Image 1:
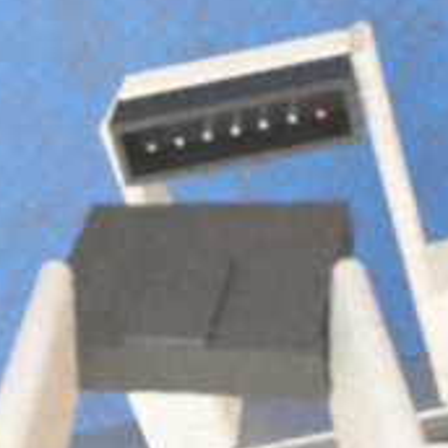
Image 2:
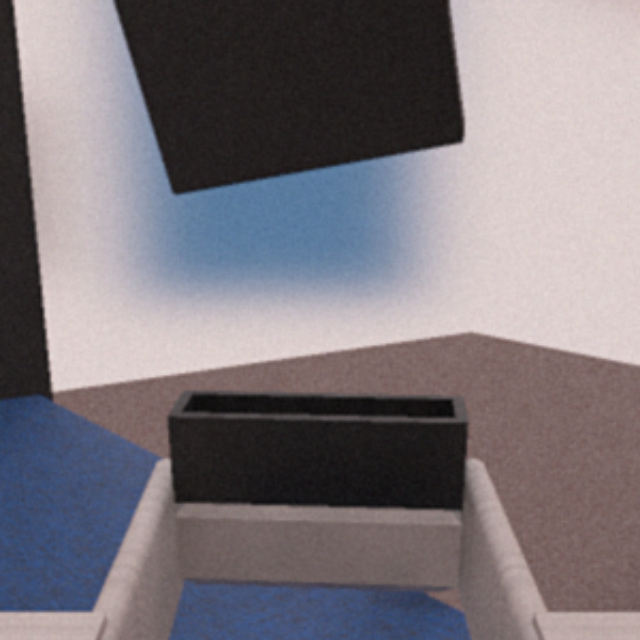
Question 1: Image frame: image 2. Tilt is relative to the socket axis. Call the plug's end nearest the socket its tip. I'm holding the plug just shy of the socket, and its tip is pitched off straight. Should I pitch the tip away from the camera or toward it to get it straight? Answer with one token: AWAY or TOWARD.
TOWARD
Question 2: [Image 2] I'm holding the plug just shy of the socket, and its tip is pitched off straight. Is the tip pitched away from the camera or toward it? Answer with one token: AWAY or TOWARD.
AWAY
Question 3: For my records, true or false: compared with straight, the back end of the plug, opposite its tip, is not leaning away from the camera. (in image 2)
True
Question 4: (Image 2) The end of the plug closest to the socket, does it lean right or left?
It leans right.
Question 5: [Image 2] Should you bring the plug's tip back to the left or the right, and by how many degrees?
The left, 12.3°
